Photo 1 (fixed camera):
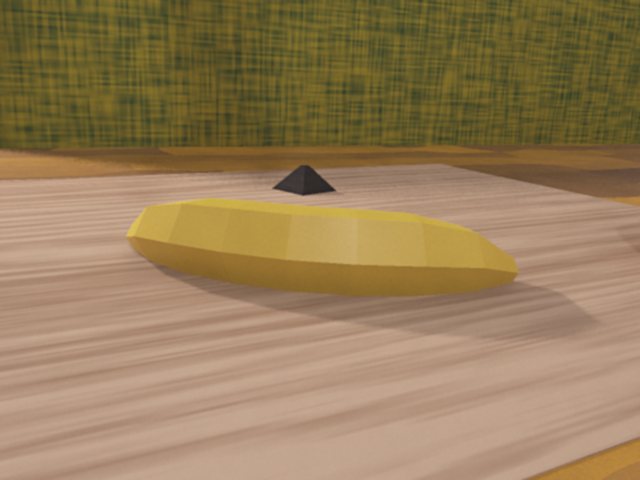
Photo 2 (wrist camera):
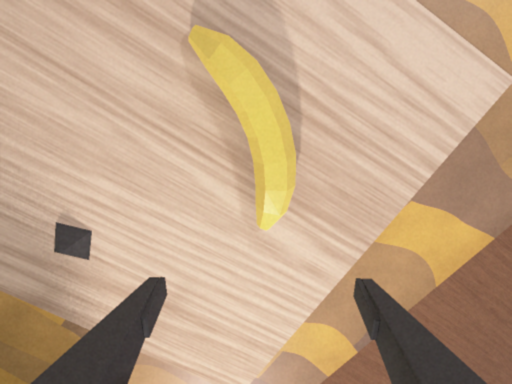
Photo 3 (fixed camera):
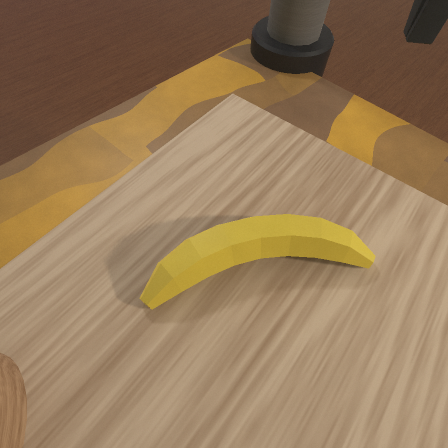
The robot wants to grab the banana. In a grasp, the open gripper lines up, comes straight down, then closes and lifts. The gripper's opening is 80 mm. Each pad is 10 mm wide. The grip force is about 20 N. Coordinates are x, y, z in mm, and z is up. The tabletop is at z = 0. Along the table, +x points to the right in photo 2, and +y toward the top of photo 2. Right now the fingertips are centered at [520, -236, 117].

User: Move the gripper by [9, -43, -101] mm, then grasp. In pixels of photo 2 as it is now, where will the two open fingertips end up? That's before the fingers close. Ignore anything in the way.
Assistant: [219, 247] and [323, 247]

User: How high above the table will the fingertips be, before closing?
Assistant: 16 mm

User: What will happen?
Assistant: The fingers miss it, and close on air.
